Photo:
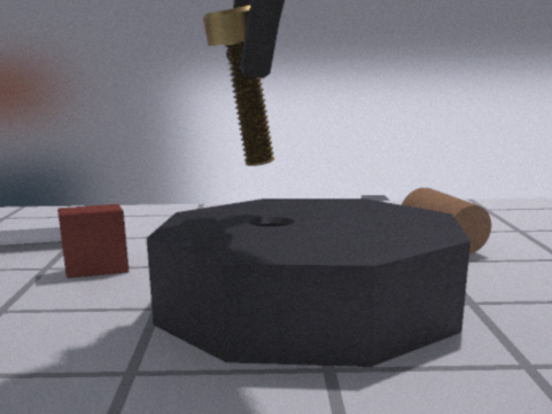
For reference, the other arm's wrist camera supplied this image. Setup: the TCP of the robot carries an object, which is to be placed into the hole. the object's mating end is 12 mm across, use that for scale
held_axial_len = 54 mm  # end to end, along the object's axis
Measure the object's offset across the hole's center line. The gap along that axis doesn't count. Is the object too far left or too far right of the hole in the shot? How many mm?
Left, 4 mm
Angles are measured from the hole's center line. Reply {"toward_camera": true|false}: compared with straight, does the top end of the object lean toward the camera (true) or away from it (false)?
{"toward_camera": true}
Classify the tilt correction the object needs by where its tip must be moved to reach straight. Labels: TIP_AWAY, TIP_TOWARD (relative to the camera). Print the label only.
TIP_TOWARD
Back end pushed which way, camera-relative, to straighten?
Away from the camera.
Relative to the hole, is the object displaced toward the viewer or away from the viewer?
Away from the viewer
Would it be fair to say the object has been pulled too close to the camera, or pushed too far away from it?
pushed
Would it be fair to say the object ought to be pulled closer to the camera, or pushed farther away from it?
pulled
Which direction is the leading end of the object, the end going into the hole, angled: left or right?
right
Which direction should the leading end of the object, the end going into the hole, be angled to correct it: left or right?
left
